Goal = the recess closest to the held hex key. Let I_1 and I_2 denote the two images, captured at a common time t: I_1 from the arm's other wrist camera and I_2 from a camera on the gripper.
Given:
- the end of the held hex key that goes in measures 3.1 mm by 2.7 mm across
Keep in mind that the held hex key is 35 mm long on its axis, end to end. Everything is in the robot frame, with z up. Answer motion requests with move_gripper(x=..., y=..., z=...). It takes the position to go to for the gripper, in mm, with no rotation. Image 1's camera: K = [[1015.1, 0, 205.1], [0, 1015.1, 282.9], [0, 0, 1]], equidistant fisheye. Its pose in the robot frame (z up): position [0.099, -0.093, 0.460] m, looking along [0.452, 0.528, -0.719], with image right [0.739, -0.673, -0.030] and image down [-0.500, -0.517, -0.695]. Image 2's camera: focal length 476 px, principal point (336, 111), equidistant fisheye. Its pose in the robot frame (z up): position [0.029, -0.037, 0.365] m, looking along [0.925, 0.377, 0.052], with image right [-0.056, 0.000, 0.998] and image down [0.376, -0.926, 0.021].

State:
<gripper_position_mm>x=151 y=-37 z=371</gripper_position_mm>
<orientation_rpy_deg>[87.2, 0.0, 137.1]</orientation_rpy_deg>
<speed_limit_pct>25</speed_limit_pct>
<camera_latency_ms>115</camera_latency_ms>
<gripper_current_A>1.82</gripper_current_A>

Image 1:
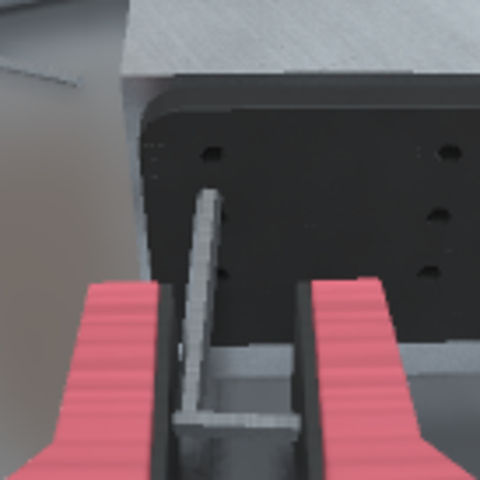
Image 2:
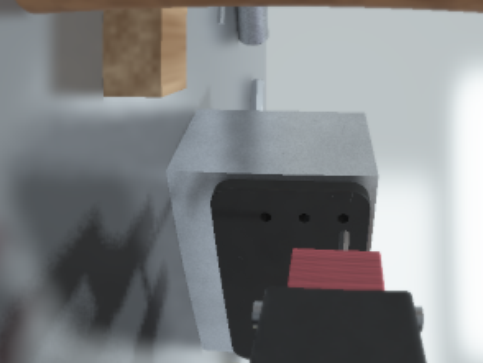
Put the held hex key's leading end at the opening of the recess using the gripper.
move_gripper(x=157, y=-32, z=371)
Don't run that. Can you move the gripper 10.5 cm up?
move_gripper(x=151, y=-37, z=476)
